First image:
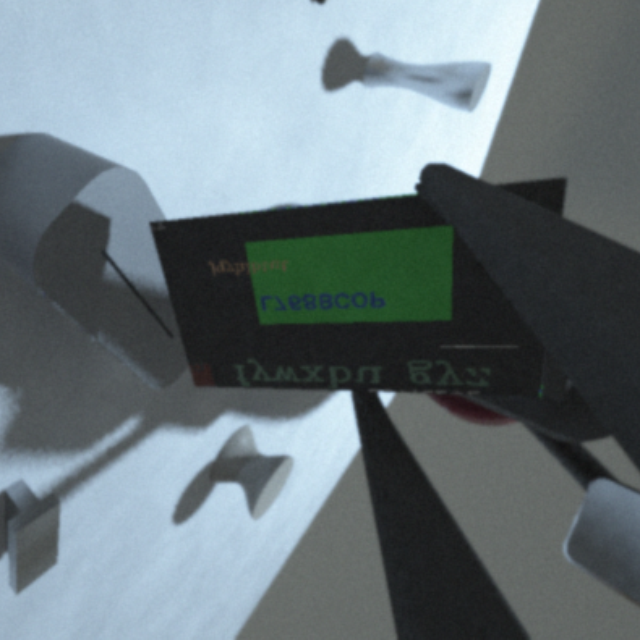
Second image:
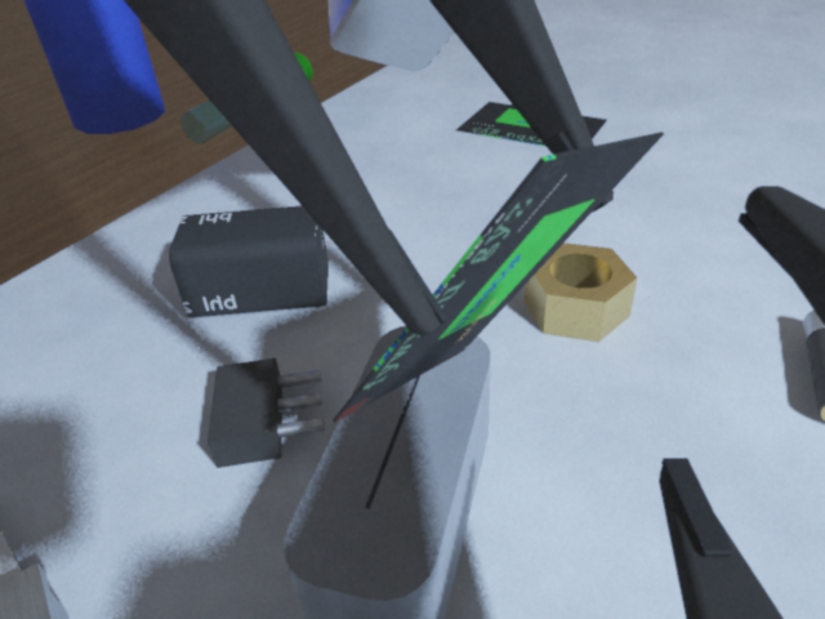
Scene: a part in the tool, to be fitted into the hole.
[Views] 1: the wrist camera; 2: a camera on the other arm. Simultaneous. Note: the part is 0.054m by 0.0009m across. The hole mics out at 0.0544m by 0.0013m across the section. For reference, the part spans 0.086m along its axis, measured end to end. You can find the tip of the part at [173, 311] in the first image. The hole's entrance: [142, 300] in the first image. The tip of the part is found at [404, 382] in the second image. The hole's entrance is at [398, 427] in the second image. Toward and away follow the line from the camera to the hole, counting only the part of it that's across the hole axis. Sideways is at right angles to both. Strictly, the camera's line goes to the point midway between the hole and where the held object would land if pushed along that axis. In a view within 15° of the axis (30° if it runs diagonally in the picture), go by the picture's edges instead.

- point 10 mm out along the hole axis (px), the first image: [166, 315]
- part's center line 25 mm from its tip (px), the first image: [263, 308]
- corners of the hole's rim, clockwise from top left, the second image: [420, 364], [424, 364], [370, 506], [365, 504]
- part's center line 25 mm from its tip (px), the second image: [450, 329]
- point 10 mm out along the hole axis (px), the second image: [395, 402]
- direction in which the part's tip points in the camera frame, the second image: [-0.48, 0.61, 0.63]
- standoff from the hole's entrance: 14 mm
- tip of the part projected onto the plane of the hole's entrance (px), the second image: [407, 416]
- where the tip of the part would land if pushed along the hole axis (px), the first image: [140, 289]

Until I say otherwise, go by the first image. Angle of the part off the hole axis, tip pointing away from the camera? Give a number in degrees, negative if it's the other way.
-5.8

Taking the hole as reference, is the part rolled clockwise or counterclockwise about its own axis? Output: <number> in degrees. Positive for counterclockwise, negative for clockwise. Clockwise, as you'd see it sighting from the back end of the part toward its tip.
-28.6

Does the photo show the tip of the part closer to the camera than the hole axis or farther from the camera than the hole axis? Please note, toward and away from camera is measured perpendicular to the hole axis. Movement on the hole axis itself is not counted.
closer

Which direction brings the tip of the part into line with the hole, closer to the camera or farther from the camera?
farther

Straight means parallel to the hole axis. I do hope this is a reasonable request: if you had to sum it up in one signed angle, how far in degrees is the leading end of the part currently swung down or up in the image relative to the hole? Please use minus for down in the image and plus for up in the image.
-31.7°

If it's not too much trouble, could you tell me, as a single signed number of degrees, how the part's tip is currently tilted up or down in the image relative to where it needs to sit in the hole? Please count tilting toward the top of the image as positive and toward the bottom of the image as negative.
-31.7°
